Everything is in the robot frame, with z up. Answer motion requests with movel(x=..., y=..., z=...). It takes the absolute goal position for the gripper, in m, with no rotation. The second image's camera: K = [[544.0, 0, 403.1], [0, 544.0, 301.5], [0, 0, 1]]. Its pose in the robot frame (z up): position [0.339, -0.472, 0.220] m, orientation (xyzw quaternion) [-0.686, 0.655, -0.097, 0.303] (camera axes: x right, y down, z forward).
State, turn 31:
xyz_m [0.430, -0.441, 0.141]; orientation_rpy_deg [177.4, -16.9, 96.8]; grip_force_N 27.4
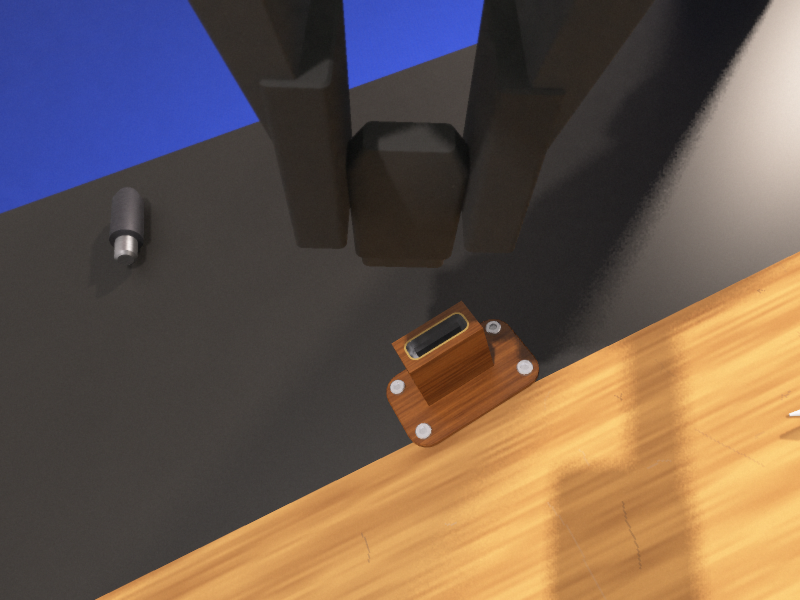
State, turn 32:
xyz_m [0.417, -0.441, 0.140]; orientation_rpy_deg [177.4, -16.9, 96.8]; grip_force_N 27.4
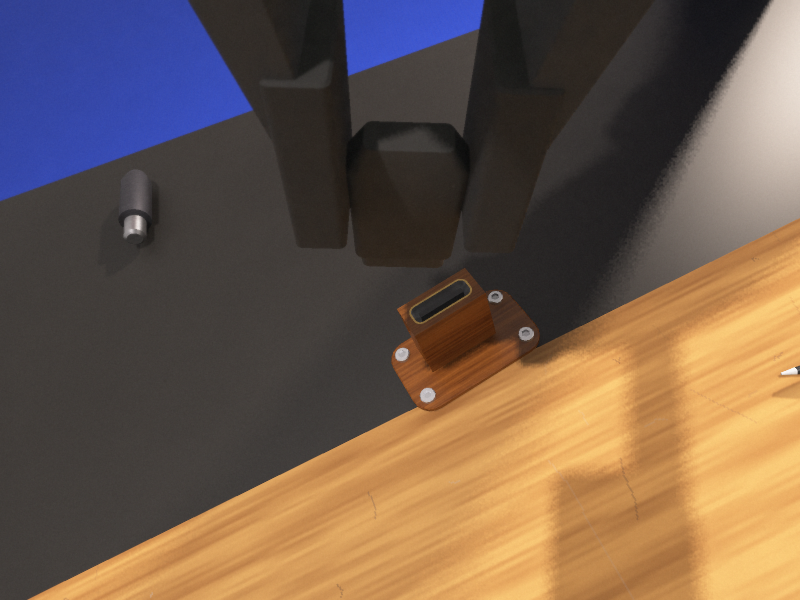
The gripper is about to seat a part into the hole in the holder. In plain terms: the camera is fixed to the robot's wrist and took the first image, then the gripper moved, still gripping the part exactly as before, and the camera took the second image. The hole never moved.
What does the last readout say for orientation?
[177.4, -16.9, 96.8]
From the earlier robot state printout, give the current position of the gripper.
[0.417, -0.441, 0.140]
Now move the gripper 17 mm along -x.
movel(x=0.400, y=-0.441, z=0.140)
